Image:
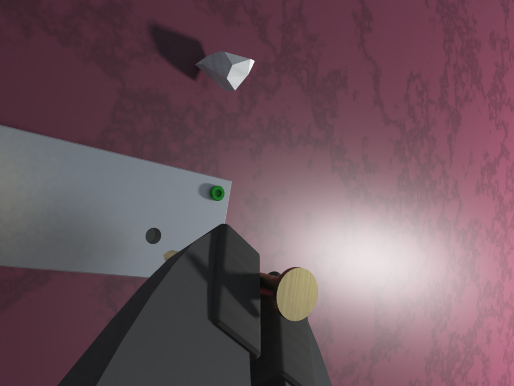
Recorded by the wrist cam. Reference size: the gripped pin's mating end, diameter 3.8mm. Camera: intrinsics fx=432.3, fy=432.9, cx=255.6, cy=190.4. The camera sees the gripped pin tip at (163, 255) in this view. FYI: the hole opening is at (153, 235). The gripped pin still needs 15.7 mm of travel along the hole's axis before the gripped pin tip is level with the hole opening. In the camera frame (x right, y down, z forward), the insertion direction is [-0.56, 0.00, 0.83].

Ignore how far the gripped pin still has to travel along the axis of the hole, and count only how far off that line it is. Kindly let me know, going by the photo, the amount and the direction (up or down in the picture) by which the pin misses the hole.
Down, 4.5 mm
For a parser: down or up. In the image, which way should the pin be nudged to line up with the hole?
up
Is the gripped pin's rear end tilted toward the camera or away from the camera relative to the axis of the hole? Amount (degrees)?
1.4° toward
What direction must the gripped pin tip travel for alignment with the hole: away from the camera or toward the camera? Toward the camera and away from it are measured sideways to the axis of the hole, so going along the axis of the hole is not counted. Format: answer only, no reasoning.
Away
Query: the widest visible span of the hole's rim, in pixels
17
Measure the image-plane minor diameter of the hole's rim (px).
15
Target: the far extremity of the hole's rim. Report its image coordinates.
(160, 238)
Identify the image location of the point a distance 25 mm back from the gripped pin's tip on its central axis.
(204, 266)
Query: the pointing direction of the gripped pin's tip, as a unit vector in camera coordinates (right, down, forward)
[-0.54, 0.02, 0.84]
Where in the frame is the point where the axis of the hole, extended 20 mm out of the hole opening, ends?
(180, 242)
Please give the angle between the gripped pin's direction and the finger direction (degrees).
46.3
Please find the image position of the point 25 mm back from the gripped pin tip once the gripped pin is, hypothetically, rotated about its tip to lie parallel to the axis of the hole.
(206, 269)
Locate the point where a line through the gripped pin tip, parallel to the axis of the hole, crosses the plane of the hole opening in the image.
(143, 248)
